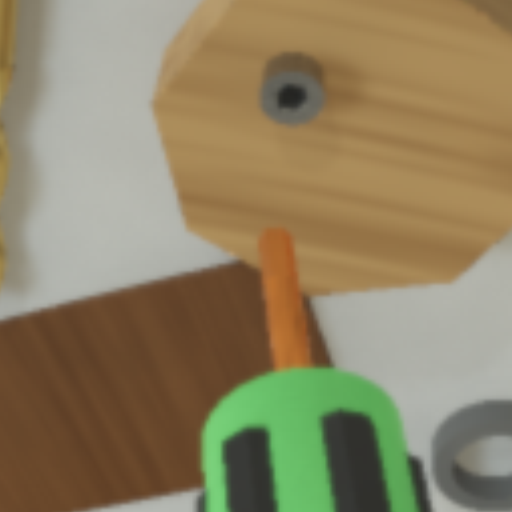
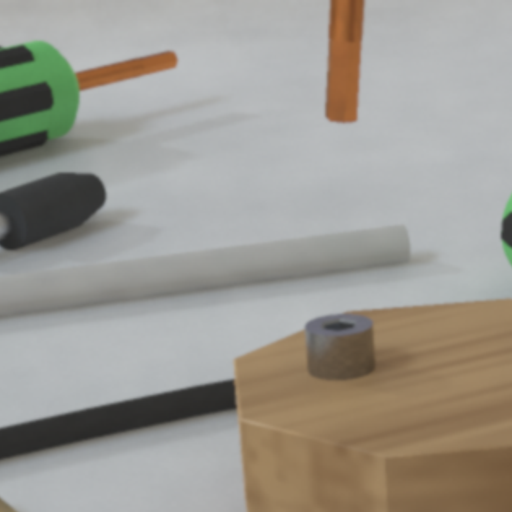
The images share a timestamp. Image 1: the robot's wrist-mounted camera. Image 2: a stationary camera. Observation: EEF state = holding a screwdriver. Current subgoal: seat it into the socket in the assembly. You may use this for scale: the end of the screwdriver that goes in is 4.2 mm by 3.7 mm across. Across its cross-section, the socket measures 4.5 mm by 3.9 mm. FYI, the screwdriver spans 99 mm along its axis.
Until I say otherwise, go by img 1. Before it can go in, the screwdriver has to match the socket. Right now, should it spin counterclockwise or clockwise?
clockwise
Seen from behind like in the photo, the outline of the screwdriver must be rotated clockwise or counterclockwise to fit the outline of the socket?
clockwise
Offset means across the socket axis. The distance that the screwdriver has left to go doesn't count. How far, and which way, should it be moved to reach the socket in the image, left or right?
1 mm right
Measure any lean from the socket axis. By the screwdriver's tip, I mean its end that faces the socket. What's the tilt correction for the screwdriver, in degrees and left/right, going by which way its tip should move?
7° right
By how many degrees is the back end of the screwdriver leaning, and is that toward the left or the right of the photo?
7°, toward the right.
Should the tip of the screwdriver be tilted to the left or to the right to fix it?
The tip should be tilted to the right.
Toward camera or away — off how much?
5 mm away from the camera.
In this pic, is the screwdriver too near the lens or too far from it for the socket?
Too far
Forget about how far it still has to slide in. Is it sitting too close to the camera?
No
